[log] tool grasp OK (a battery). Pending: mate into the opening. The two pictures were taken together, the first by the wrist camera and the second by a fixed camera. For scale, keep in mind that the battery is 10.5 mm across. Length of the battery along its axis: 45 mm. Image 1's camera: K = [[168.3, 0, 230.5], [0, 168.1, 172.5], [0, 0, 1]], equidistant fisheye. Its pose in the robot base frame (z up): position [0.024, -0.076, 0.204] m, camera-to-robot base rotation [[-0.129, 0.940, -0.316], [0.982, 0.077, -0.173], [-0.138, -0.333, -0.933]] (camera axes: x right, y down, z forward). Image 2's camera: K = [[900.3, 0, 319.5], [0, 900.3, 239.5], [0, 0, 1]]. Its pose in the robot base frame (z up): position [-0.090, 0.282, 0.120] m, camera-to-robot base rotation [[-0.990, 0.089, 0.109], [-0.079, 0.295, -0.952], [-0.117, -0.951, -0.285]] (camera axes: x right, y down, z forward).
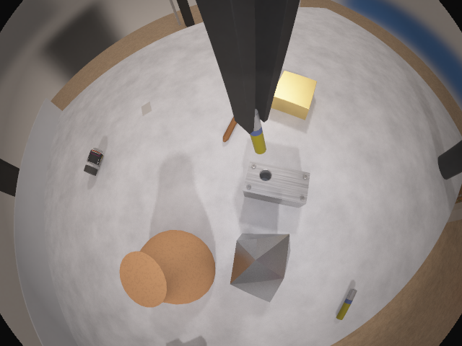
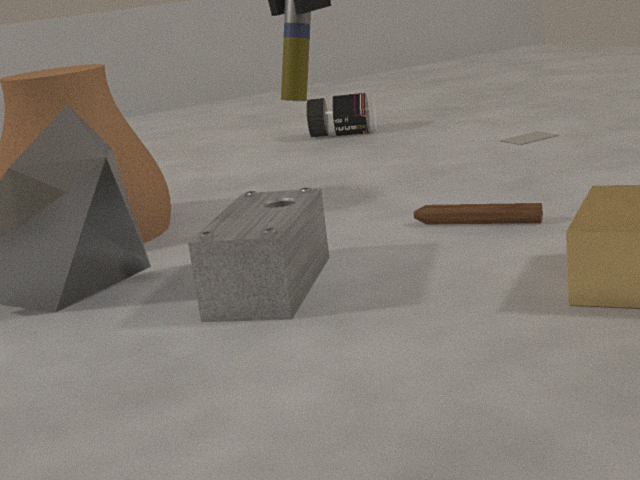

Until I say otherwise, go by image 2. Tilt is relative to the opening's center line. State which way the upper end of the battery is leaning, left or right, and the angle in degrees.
Right, 10 degrees

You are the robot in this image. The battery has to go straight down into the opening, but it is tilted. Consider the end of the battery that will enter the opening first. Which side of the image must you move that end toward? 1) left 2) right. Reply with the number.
2

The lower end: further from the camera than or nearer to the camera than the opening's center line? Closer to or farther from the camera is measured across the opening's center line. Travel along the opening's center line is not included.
Further

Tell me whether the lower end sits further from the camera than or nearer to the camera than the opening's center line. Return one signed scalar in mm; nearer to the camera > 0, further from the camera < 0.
-6

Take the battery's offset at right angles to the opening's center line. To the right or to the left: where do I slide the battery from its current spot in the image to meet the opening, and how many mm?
To the left, 11 mm

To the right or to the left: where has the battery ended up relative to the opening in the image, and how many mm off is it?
To the right, 11 mm

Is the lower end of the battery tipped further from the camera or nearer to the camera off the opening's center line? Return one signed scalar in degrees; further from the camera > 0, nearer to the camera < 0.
-9

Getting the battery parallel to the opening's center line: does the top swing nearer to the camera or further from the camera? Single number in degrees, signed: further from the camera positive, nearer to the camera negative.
-9

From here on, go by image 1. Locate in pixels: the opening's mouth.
(265, 175)

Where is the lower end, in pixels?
(260, 149)

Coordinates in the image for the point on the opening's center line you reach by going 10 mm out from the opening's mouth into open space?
(266, 171)

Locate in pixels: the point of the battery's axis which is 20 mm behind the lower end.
(256, 134)

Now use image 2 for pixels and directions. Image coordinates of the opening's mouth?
(280, 202)

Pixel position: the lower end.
(293, 101)

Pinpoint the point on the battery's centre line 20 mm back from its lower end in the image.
(296, 50)

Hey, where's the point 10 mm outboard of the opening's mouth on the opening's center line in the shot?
(277, 178)

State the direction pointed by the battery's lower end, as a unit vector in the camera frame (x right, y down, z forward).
[-0.05, 0.99, 0.13]

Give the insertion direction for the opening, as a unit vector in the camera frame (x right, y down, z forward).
[0.12, 0.95, 0.29]

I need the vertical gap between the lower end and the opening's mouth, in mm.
39

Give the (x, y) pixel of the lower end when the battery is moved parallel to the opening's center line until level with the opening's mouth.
(305, 196)

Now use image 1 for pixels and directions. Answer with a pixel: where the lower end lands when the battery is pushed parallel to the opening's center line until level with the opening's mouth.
(259, 166)
